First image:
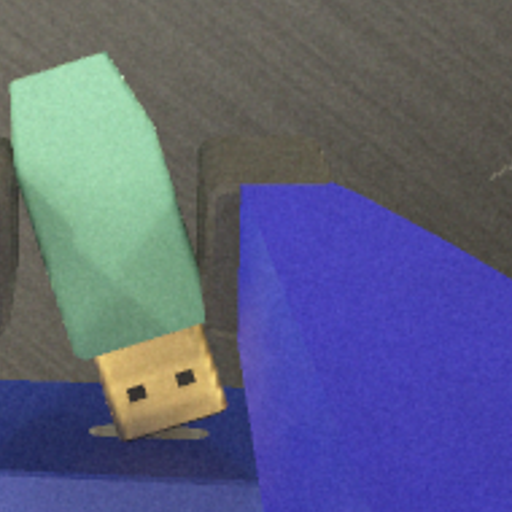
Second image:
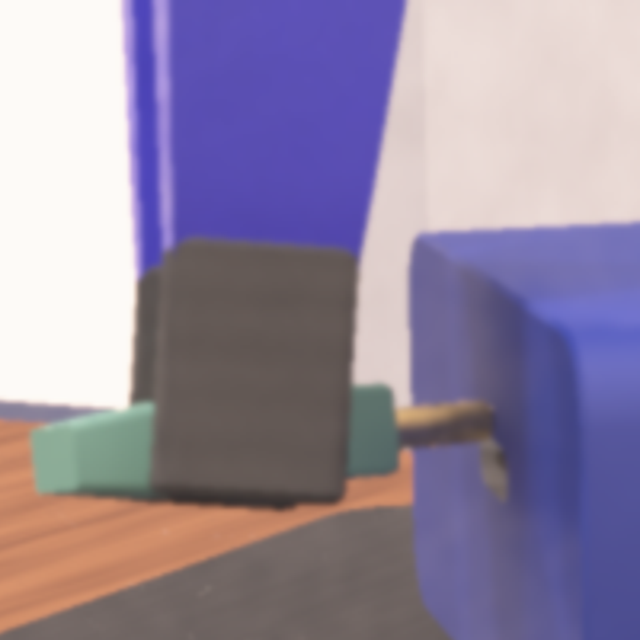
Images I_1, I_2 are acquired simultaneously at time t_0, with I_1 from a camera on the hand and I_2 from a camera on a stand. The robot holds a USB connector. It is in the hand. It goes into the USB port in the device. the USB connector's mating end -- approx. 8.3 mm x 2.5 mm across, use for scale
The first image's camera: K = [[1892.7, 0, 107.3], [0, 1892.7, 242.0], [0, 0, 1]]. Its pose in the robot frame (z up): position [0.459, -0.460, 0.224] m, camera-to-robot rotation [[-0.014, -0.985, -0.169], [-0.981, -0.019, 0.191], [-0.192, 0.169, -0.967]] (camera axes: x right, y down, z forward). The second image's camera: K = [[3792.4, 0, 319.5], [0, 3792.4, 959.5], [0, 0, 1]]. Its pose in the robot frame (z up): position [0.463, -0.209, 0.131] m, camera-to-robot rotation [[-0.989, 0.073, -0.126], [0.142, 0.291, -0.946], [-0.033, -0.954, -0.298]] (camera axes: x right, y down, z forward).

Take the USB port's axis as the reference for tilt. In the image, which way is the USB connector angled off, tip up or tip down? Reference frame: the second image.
Tip up

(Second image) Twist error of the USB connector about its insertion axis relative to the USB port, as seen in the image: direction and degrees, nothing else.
counterclockwise 11°

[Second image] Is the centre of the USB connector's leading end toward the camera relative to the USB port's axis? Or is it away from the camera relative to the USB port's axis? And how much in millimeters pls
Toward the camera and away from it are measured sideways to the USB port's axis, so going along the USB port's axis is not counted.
2 mm away

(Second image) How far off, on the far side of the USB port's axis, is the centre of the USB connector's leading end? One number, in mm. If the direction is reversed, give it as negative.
2

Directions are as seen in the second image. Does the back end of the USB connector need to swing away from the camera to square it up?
Yes

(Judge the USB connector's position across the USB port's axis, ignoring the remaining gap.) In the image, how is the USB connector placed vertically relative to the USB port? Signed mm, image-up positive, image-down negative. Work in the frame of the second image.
+3 mm

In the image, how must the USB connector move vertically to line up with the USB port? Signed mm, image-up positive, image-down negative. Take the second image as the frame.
-3 mm
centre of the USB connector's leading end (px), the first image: (174, 424)
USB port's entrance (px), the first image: (148, 432)
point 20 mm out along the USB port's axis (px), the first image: (145, 164)
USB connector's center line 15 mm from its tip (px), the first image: (111, 229)
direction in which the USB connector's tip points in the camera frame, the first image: [0.31, 0.94, 0.13]
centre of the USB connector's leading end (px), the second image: (465, 423)
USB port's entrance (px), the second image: (493, 467)
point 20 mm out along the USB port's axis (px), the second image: (169, 486)
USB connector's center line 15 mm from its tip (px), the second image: (243, 442)
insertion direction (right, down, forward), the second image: [0.99, -0.07, 0.13]
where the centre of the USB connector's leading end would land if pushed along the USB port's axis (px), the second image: (486, 422)
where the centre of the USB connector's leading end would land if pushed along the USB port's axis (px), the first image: (174, 442)

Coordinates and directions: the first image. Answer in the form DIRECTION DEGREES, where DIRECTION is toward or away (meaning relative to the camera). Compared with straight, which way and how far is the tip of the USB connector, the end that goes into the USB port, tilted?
toward 2
